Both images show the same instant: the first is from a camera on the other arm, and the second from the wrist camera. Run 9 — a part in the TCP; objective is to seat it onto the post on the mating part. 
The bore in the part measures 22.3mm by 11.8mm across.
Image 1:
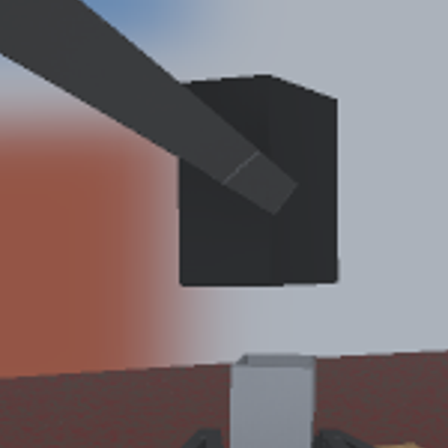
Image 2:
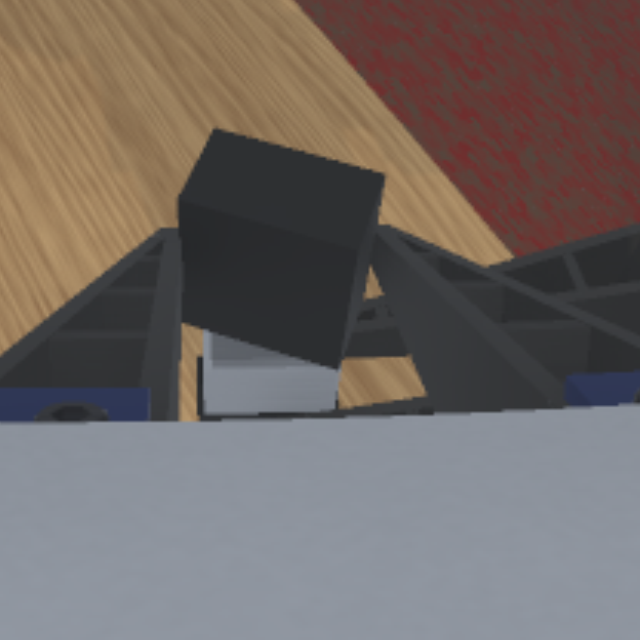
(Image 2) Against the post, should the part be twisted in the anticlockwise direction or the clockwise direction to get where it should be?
anticlockwise
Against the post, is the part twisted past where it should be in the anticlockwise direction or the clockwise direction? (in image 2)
clockwise
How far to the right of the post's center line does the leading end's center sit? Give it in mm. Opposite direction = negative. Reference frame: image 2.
0.1
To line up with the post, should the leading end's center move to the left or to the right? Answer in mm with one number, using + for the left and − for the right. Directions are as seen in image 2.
0.1
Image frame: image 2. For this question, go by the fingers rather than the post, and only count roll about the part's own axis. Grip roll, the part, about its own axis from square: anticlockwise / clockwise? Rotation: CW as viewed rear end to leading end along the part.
Clockwise
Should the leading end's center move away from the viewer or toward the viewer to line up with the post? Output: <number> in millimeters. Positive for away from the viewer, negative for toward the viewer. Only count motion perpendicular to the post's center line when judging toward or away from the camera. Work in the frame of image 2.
2.2
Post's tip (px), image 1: [276, 360]
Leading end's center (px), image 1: [262, 284]
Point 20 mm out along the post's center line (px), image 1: [278, 221]
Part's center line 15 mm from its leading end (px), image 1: [262, 181]
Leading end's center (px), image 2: [273, 311]
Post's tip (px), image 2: [270, 341]
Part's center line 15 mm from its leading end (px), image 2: [278, 249]
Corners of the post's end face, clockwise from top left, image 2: [202, 315], [335, 312], [341, 369], [203, 372]
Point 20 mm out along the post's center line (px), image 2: [276, 262]
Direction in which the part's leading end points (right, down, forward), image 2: [-0.02, 0.64, 0.77]
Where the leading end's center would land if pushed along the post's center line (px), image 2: [270, 353]
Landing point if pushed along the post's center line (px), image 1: [261, 359]
